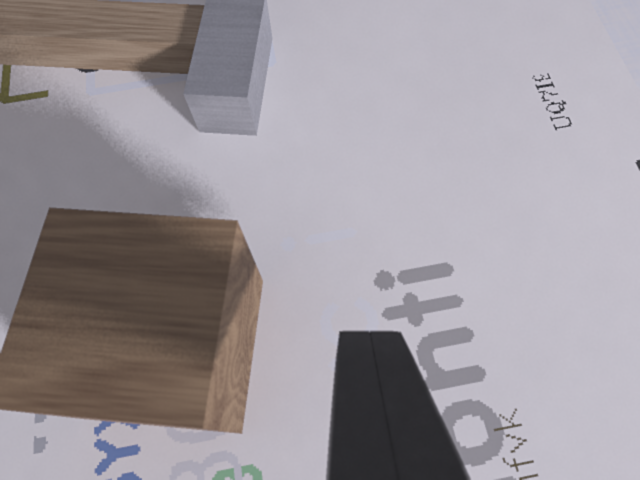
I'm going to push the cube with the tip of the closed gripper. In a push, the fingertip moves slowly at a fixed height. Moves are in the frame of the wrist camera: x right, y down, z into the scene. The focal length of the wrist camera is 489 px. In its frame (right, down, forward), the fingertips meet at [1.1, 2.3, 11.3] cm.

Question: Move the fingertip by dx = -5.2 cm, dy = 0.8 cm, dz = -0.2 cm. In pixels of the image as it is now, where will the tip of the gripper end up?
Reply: [143, 372]

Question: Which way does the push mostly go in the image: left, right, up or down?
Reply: left

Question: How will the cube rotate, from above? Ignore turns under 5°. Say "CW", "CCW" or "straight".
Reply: CW

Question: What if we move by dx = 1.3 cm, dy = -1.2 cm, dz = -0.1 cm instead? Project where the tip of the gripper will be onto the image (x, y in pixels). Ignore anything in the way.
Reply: [427, 285]

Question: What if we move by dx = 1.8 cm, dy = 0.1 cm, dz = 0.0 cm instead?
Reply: [449, 343]
